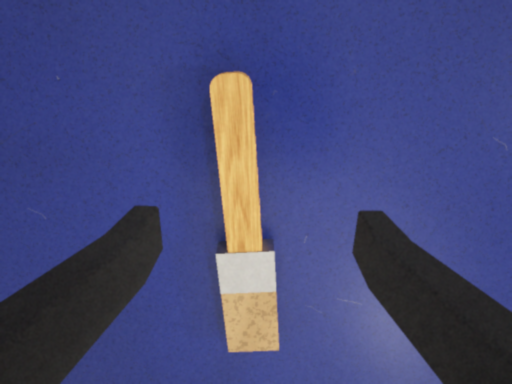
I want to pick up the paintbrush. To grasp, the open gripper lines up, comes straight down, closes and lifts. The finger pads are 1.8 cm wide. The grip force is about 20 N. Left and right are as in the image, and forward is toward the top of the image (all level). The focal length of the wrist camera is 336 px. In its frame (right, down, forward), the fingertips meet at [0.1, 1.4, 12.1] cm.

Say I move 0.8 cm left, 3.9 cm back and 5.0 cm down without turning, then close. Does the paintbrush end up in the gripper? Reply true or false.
true
